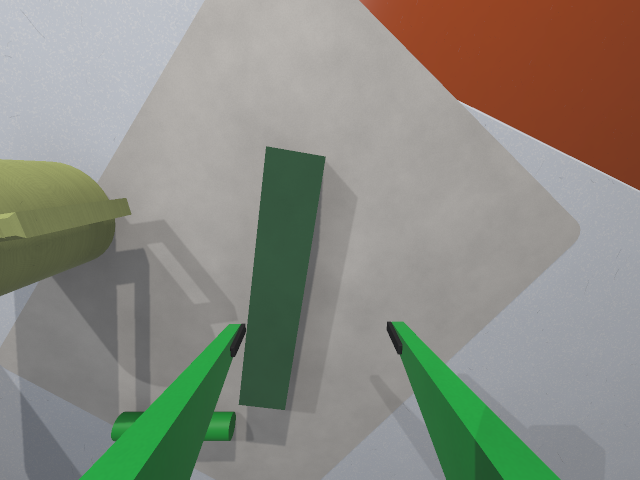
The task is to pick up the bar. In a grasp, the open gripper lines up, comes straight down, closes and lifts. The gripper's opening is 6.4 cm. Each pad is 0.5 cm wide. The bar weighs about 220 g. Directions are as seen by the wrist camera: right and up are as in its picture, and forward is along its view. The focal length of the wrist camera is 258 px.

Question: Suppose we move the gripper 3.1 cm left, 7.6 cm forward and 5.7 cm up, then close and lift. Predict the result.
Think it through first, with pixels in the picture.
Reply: Open fingertips: [234, 217] and [319, 216]
Their height above the table: 1.3 cm
Way in: clear.
The fingers overlap it by 1.9 cm from their tips.
Width at the pads: 3.8 cm
Once gripped, the pads press on it about 5° from head-on.
Weight: about 220 g
Center of mass: [279, 287], 5.7 cm horizontally from the middle of where it's gripped
The pads can hold that.
Answer: It's held firmly, and lifts cleanly.
